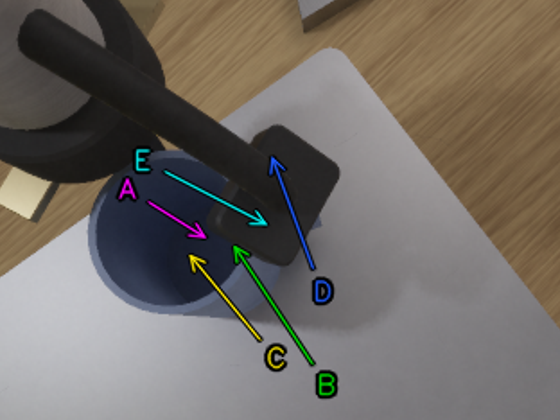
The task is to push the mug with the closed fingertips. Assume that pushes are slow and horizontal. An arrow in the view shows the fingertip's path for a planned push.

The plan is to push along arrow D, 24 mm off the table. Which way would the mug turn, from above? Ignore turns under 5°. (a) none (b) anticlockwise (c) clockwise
b
